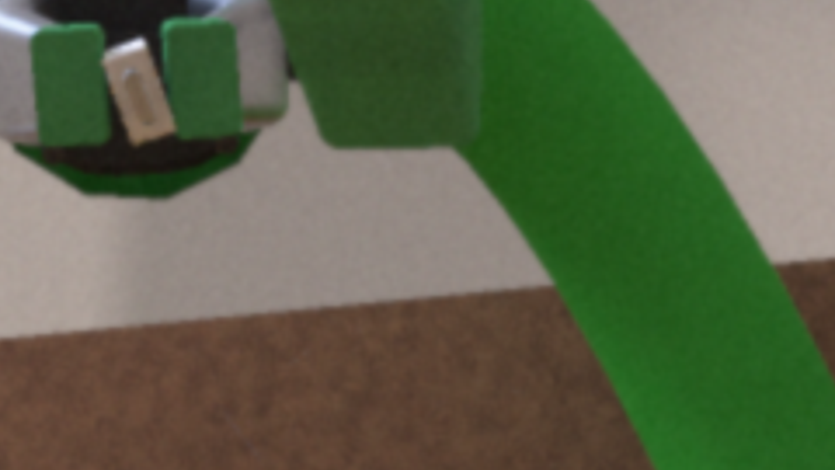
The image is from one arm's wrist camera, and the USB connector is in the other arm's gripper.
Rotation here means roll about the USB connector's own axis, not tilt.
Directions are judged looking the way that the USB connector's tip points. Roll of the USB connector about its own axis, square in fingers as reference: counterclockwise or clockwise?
Clockwise
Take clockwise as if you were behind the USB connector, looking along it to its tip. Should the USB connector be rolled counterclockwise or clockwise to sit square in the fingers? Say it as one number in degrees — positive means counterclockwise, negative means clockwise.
16
